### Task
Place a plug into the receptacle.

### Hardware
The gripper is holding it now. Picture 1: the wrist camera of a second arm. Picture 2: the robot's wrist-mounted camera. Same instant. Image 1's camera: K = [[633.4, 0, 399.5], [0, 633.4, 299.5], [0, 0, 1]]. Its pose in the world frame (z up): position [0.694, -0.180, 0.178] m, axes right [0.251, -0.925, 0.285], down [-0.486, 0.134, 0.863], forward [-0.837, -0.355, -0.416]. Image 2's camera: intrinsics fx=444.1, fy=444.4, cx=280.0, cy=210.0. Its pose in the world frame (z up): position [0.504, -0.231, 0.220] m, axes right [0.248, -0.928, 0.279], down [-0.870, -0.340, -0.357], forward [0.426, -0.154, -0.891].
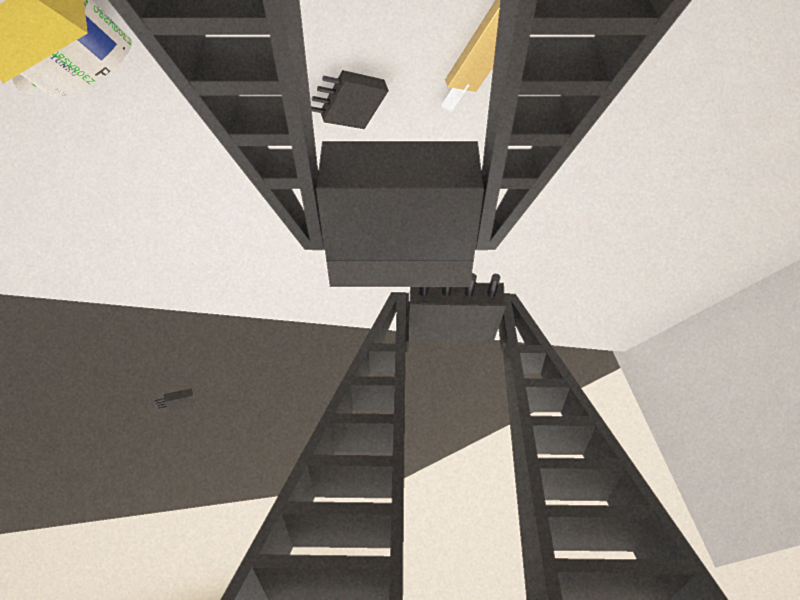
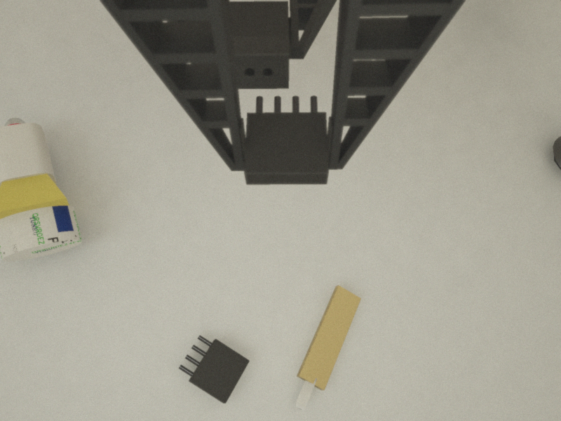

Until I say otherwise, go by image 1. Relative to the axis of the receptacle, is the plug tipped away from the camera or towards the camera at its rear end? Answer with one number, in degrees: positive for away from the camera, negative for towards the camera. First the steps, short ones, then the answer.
Tip at x=460, y=276
20 mm back along its center line: x=452, y=319
If it were straight, that would be at x=454, y=330
The difference has a component of 10.6 px away from the camera
At about 3.35 px/mm, that's 10.6 / 3.35 = 3.2 mm
Its rear end leans asin(3.2 / 20) = 9° that way, so its tip points towards the camera
=> 9

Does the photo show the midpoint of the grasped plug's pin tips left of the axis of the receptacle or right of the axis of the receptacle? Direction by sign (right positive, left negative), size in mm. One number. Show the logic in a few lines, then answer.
Tip at x=460, y=276, receptacle at x=400, y=264
Gap along the axis ≈ 7.2 mm
Pushed straight in, it lands at x=463, y=253
Its miss has a component of 62.5 px right
Scale that way ≈ 4.9 px/mm
Offset = 62.5 / 4.9 = 12.8 mm
=> 12.8

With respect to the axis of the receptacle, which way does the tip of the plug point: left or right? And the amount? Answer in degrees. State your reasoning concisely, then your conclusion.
Tip at x=460, y=276
20 mm back along its center line: x=452, y=319
If it were straight, that would be at x=454, y=330
The difference has a component of 1.9 px left
At about 4.16 px/mm, that's 1.9 / 4.16 = 0.5 mm
Its rear end leans asin(0.5 / 20) = 1° that way, so its tip points right
=> right, 1°

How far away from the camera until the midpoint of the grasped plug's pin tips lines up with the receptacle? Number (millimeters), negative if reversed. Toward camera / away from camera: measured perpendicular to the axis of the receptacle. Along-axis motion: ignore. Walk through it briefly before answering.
Image 1: tip at x=460, y=276, receptacle at x=400, y=264
Image 2: tip at x=286, y=98, receptacle at x=240, y=73
Let g be the gap along the axis, d the offset away from image 1's camera, and s the offset to the right in image 1
s ≈ 12.8 mm
In image 1 it looks 2.5 mm out along the axis: 0.66 g - 0.75 d + 0.06 s = 2.5
In image 2 it looks 5.4 mm out along the axis: 0.63 g + 0.76 d - 0.17 s = 5.4
Solving: g = 7.2 mm, d = 4.0 mm
=> -4.0
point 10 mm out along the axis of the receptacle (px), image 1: x=400, y=295
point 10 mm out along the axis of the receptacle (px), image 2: x=239, y=96
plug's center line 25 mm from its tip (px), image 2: x=286, y=175
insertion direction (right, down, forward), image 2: [0.00, -0.83, 0.56]
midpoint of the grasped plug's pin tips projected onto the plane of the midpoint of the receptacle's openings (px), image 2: x=286, y=81
